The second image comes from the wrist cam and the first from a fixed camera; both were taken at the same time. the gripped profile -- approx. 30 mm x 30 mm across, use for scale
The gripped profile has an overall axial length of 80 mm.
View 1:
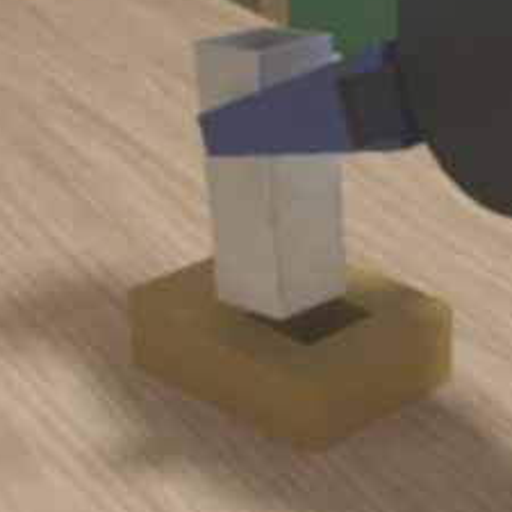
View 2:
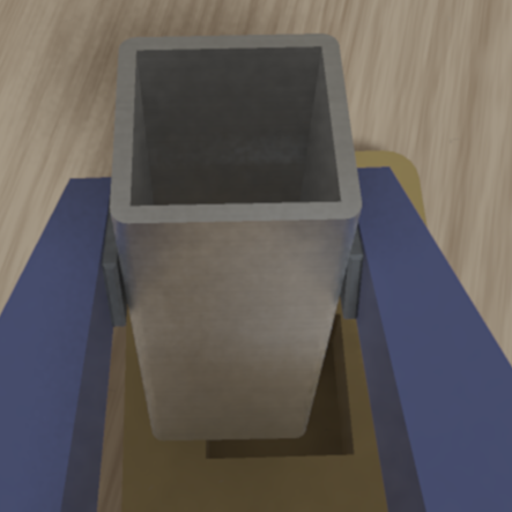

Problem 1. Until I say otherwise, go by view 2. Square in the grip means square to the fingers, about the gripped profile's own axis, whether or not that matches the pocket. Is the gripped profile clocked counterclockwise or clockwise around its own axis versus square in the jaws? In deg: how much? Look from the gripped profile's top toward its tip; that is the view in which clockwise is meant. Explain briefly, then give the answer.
Across its tip, its midline runs from (153, 367) to (300, 364)
Square in the fingers, that would run from (153, 367) to (300, 364)
So it's rolled about 0°
Answer: 0 degrees

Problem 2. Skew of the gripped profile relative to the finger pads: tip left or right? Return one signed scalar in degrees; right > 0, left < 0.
-2

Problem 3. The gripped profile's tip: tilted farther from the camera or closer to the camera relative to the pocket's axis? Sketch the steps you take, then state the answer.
If it were straight, the gripped profile would be seen about 17° from end-on
It's seen about 22° from end-on
Its top leans 22 - 17 = 5° farther from the camera, so its tip points closer to the camera
Answer: Closer

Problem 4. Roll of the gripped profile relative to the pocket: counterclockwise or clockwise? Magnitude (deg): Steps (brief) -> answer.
Across its tip, its midline runs from (153, 367) to (300, 364)
Matched to the pocket, that would run from (153, 367) to (300, 364)
So it's rolled about 0°
Answer: 0 degrees

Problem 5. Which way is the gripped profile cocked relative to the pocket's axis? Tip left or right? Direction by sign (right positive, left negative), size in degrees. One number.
-1

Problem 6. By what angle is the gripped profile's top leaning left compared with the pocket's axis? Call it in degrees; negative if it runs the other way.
-1

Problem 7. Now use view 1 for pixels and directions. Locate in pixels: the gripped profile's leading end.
(283, 294)

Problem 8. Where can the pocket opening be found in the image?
(309, 314)

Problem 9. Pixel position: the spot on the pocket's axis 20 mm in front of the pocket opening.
(307, 257)

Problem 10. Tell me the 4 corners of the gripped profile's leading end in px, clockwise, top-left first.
(214, 298), (285, 270), (351, 290), (280, 319)

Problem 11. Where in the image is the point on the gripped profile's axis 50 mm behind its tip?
(270, 138)

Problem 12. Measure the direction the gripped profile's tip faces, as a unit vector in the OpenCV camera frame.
[0.03, 0.93, 0.37]

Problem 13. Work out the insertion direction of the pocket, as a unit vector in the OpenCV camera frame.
[-0.02, 0.89, 0.45]

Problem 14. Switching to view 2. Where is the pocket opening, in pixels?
(275, 383)

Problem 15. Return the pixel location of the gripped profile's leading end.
(227, 366)

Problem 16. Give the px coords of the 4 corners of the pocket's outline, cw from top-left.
(203, 318), (340, 313), (354, 454), (205, 459)

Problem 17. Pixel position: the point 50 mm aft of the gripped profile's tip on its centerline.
(229, 240)

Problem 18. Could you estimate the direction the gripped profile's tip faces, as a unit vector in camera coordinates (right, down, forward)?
[0.01, 0.57, 0.82]

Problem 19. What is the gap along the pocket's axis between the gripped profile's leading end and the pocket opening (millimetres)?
10.5 mm

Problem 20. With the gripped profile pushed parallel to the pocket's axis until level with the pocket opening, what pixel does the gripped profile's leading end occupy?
(228, 380)

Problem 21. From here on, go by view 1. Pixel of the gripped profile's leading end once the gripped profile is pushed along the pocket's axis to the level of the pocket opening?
(284, 324)
